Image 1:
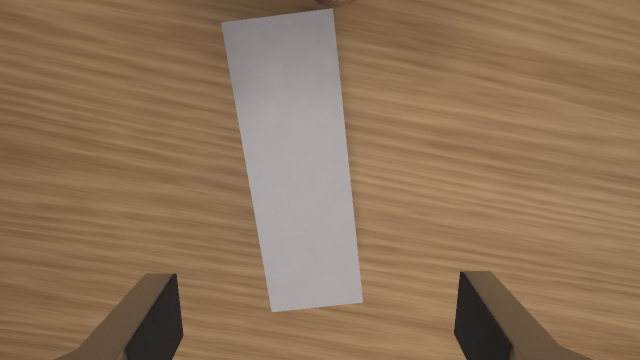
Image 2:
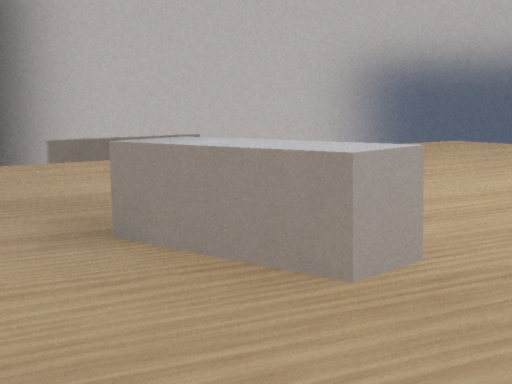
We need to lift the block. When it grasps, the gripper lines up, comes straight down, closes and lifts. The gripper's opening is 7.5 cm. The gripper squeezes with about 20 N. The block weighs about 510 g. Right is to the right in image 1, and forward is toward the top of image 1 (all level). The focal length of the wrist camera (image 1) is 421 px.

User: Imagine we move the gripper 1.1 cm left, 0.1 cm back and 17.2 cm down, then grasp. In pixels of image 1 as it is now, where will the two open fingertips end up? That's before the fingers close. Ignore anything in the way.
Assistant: [244, 158] and [357, 157]

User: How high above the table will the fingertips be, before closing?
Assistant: 1.5 cm

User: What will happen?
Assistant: It's held firmly, and lifts cleanly.

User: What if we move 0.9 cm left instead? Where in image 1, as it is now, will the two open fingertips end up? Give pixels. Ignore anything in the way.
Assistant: [146, 305] and [423, 303]

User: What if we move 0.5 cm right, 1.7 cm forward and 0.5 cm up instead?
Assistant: [188, 257] and [489, 255]
